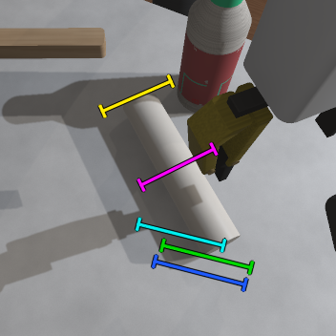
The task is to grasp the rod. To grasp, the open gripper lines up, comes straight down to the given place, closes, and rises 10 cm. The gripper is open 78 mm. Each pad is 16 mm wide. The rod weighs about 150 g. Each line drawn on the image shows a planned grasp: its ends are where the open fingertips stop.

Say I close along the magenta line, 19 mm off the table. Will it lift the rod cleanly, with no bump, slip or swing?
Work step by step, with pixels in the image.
Open fingertips: [141, 185] and [213, 149]
Way in: clear.
The fingers overlap it by 17 mm from their tips.
Width at the pads: 35 mm
Once gripped, the pads press on it about 5° from head-on.
Weight: about 150 g
Center of mass: [177, 168], 1 mm horizontally from the middle of where it's gripped
The pads can hold that.
Answer: Yes
